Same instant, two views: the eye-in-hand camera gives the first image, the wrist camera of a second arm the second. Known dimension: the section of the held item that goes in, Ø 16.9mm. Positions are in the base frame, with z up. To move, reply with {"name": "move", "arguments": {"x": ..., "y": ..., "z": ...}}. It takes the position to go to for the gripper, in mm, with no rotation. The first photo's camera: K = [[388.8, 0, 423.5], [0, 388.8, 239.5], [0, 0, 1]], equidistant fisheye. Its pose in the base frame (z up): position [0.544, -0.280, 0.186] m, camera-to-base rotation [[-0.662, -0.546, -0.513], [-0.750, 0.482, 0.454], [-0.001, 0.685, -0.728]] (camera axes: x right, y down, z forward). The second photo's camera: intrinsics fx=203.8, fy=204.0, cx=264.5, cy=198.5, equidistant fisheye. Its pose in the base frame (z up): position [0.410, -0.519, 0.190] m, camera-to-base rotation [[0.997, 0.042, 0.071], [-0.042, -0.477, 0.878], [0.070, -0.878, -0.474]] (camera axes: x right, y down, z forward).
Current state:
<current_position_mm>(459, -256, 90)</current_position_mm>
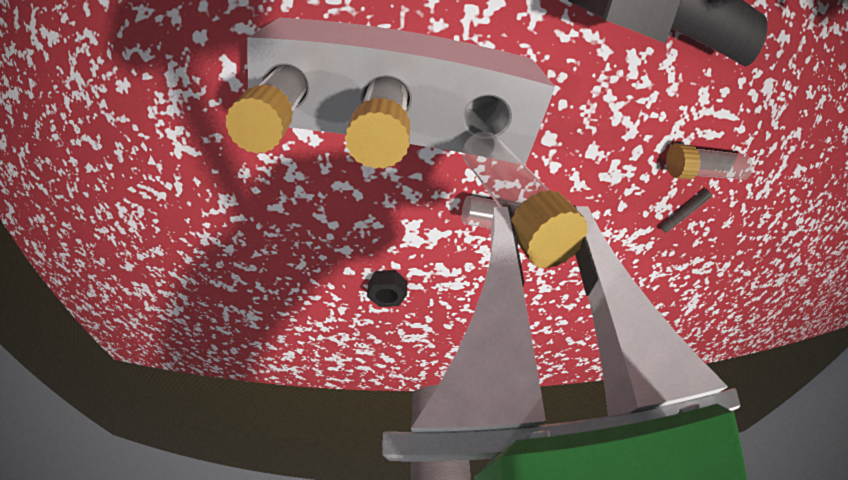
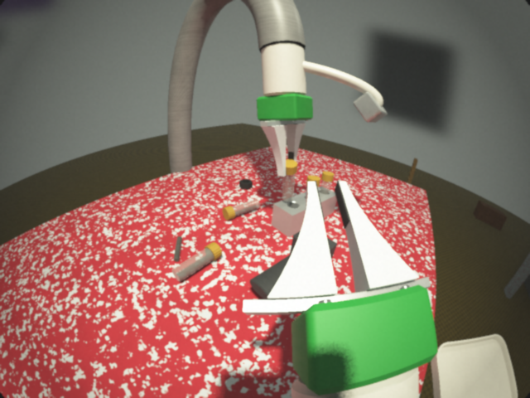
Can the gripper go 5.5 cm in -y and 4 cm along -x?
{"name": "move", "arguments": {"x": 419, "y": -311, "z": 90}}
